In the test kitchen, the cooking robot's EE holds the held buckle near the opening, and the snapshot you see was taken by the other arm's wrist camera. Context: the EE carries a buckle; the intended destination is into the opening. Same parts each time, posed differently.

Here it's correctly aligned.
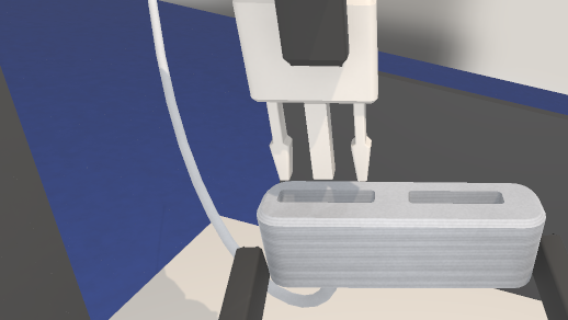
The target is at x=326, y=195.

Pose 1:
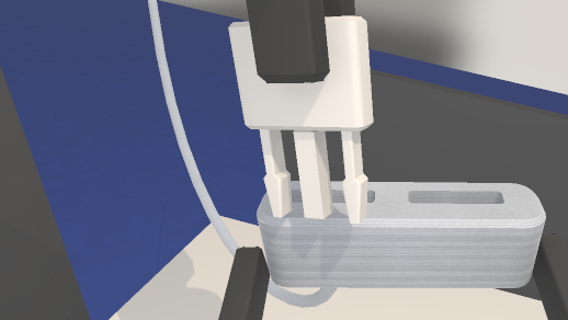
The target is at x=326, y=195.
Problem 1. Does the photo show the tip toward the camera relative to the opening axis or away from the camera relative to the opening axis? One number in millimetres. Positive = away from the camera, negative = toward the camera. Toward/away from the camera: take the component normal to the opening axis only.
-15.0
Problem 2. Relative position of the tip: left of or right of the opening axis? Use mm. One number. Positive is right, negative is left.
-2.4
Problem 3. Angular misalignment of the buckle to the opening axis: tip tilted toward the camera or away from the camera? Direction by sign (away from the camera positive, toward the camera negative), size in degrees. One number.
-15
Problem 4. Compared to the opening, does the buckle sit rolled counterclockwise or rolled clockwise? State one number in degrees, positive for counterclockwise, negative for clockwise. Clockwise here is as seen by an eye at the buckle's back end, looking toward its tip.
-17
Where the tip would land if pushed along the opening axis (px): x=321, y=229

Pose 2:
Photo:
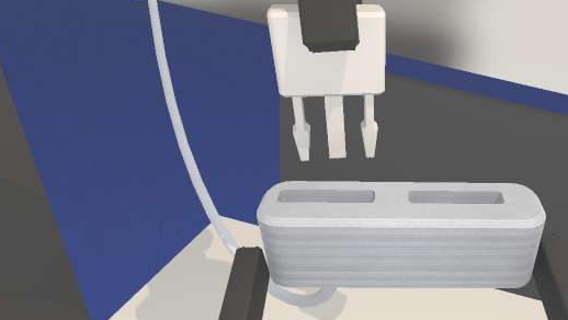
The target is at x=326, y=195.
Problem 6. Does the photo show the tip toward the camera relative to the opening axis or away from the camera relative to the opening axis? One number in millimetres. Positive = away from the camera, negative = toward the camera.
23.2
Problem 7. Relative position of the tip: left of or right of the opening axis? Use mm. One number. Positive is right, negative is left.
4.3
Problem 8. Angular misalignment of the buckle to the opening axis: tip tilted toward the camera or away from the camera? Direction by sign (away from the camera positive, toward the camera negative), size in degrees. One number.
5
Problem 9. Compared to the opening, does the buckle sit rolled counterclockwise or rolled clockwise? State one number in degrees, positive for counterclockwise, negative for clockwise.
8
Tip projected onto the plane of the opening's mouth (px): x=337, y=155

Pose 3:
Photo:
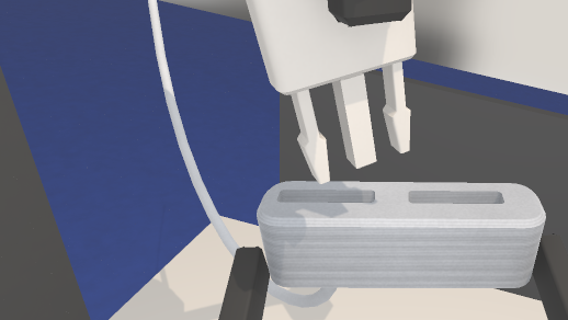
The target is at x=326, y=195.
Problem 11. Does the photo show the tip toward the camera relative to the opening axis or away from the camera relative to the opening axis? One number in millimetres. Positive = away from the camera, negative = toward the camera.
-14.3
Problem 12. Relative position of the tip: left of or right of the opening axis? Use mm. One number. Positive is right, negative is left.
9.4
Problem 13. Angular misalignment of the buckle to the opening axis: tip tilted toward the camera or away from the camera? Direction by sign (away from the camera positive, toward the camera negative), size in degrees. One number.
4
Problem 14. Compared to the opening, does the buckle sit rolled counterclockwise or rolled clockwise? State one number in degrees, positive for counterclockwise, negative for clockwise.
29
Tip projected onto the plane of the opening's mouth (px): x=364, y=223

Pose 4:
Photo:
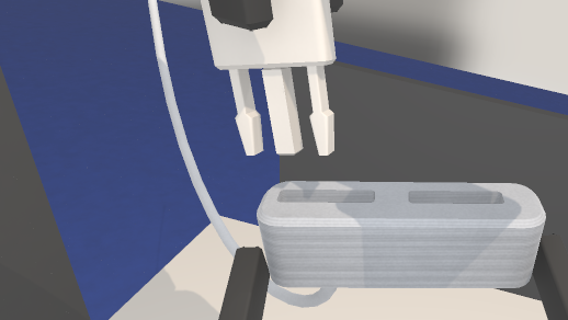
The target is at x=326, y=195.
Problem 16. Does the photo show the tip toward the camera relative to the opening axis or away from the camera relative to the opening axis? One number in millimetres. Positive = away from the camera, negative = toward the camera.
3.8
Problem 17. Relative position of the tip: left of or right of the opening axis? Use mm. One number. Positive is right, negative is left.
-8.2
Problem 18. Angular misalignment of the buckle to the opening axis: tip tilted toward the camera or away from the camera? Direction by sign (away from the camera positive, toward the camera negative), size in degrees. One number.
-13
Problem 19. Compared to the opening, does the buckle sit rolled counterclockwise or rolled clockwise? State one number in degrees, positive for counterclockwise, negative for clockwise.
-12
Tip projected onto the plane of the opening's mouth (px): x=296, y=191

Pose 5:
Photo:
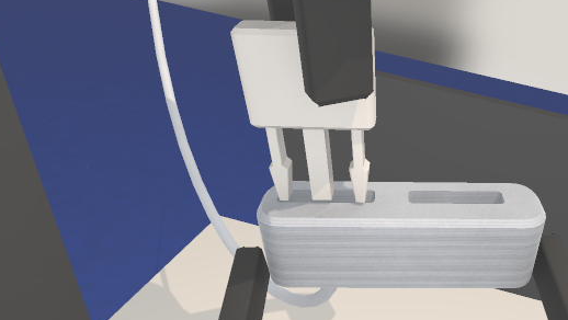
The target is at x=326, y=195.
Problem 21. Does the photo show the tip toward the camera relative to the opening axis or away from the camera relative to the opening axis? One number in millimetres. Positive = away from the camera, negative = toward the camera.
-1.7
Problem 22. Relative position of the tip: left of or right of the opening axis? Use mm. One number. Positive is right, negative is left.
-0.8
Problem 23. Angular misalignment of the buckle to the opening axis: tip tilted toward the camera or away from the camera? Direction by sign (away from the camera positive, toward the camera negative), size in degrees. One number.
2
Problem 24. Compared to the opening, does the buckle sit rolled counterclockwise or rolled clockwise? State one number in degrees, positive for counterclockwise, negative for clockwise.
-2
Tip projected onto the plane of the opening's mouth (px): x=324, y=199

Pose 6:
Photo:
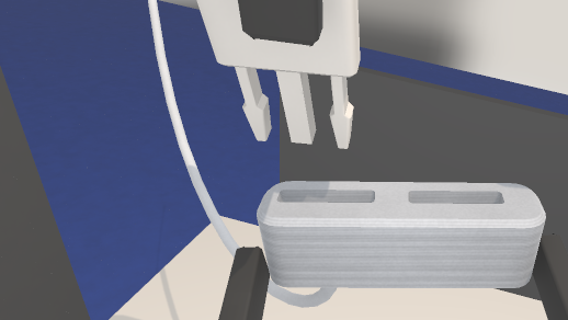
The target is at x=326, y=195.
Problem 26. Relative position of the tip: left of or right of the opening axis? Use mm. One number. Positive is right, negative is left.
-4.1
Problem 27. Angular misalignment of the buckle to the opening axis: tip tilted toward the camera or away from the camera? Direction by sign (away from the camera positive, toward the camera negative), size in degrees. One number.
17
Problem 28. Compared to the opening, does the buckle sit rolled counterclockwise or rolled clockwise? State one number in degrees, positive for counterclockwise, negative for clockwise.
-5
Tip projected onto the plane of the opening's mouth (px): x=311, y=196

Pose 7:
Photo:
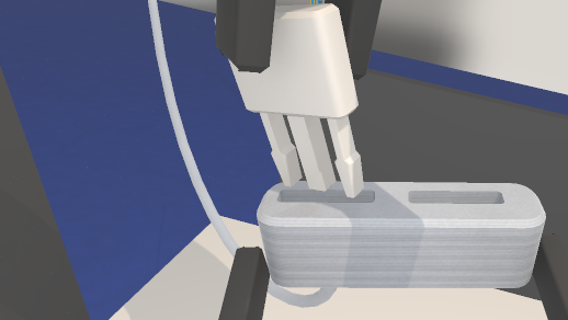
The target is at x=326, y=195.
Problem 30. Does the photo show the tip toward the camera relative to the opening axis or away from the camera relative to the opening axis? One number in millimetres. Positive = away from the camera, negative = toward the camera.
-2.1
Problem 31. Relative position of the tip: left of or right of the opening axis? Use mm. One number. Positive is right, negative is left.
-0.7
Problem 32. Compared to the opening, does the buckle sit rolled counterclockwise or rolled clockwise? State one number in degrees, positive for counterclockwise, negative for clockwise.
-27
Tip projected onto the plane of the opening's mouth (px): x=324, y=200
